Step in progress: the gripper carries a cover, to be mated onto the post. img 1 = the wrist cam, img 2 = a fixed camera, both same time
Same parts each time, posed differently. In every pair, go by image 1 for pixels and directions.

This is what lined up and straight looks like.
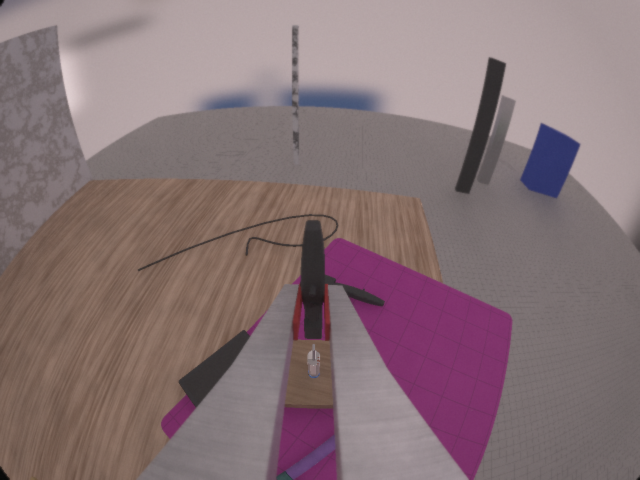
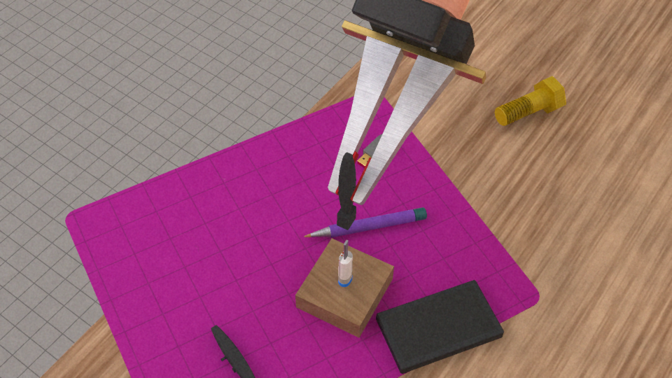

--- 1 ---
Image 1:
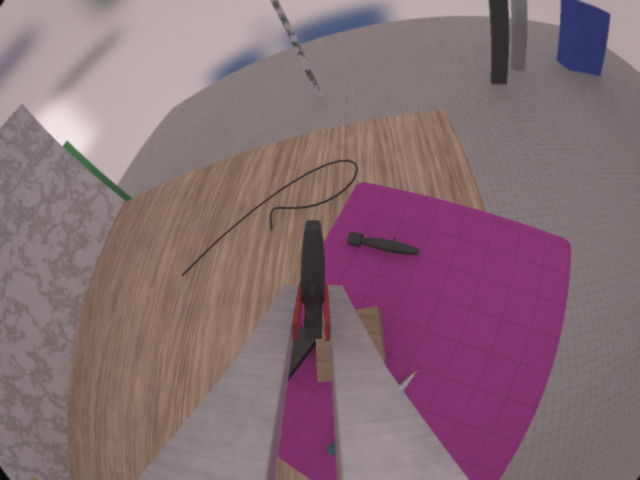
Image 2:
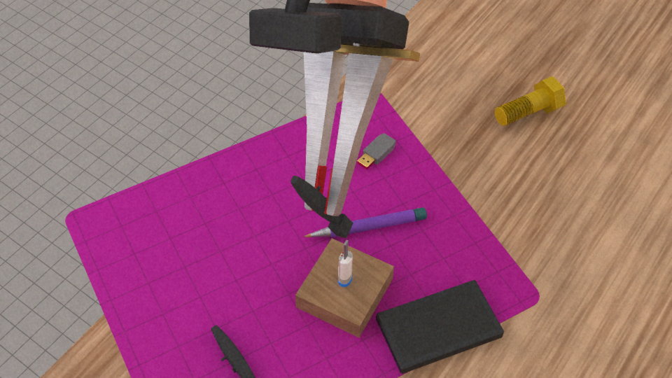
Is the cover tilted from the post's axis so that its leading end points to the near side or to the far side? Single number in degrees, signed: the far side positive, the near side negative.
+13.0
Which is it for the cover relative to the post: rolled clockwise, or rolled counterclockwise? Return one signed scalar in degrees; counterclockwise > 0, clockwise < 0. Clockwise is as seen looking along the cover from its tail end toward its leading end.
+0.3
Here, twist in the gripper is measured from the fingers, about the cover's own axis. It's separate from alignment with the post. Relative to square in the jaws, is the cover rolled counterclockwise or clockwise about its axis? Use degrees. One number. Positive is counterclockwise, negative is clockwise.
+0.3
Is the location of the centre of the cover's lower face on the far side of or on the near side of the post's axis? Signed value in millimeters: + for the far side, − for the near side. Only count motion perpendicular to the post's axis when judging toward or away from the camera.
+1.1
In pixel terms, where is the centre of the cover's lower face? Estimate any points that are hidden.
[313, 328]
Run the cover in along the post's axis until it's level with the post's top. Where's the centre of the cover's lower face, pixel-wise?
[325, 334]

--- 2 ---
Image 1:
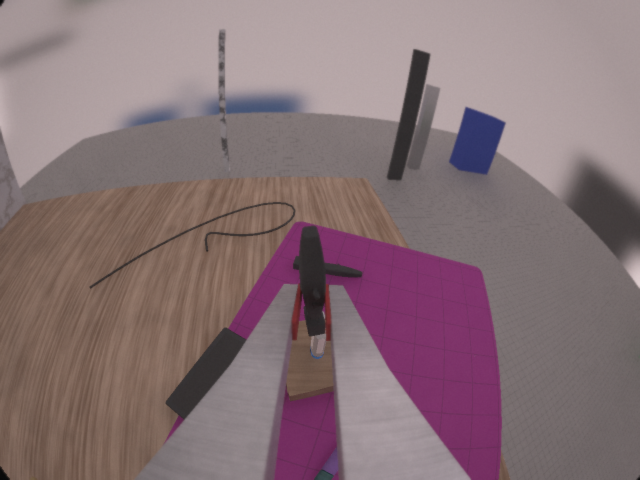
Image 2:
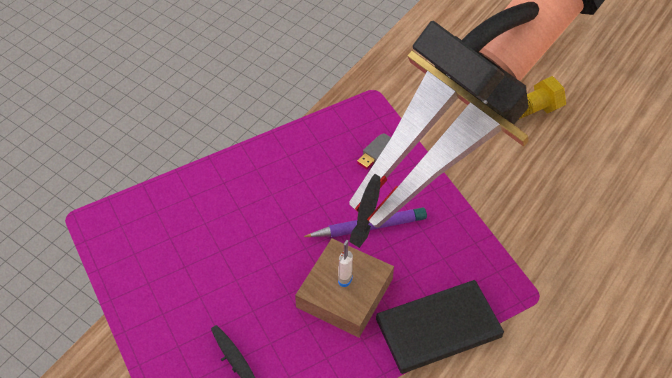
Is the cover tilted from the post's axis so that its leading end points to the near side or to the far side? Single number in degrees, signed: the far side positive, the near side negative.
+6.6
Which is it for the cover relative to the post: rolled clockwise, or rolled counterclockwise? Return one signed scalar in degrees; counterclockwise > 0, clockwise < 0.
-3.7
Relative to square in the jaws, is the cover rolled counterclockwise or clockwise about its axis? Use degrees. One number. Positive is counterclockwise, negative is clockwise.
+13.0
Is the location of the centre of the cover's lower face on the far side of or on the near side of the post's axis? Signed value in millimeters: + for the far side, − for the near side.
-9.0
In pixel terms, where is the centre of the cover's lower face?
[314, 325]
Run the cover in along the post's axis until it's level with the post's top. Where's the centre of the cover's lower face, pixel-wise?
[314, 326]

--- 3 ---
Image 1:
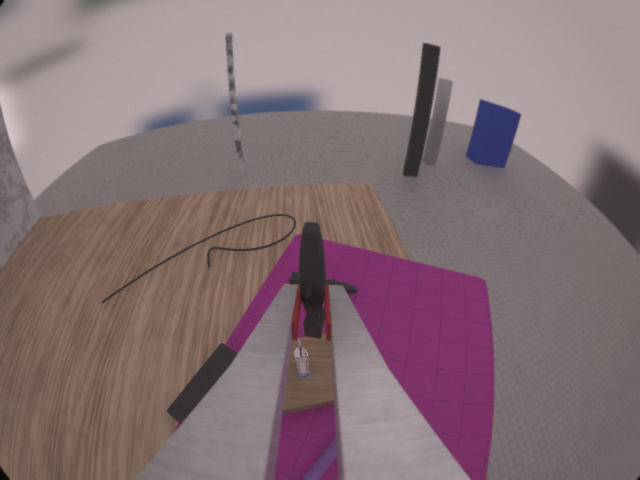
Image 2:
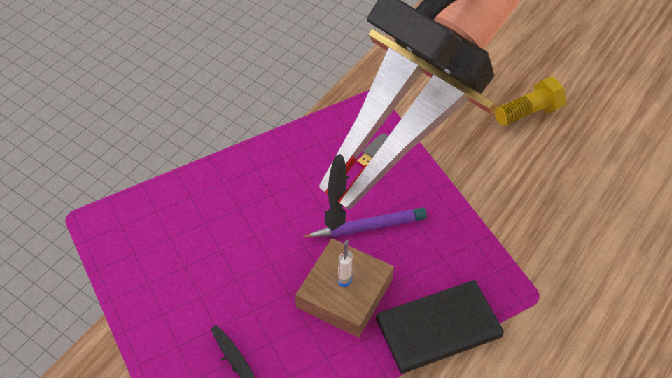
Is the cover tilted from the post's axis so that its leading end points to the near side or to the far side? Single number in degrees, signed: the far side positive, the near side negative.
+2.2
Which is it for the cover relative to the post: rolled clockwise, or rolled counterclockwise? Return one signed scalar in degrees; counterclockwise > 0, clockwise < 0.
-24.3
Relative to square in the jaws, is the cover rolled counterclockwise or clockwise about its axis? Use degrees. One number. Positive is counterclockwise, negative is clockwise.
-10.3
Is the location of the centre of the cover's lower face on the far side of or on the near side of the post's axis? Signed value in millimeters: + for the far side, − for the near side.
+0.9
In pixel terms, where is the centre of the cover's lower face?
[314, 327]
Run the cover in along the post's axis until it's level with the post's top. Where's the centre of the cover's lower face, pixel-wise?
[315, 340]

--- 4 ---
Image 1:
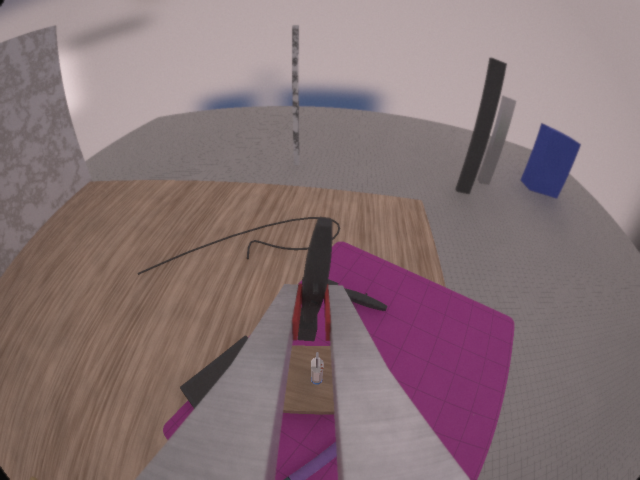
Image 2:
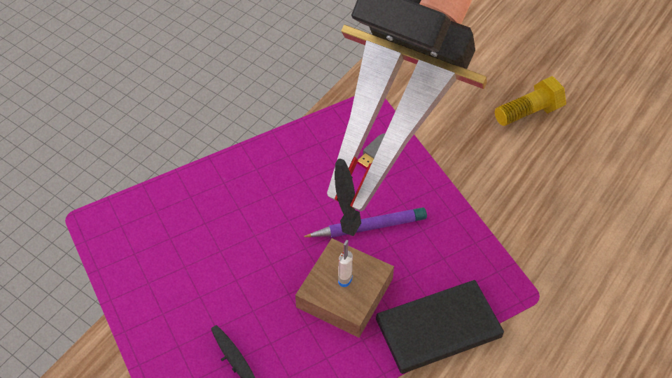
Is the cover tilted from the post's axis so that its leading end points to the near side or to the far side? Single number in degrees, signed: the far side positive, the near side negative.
-2.7
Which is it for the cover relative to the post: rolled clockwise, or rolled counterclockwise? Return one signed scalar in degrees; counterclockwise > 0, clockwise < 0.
0.0
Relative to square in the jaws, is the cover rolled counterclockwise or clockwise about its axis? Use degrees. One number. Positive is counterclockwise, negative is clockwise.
+0.2
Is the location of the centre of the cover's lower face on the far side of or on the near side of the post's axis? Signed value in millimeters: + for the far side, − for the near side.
+4.1
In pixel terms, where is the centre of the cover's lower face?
[306, 331]
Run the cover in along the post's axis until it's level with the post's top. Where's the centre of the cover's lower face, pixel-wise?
[307, 350]
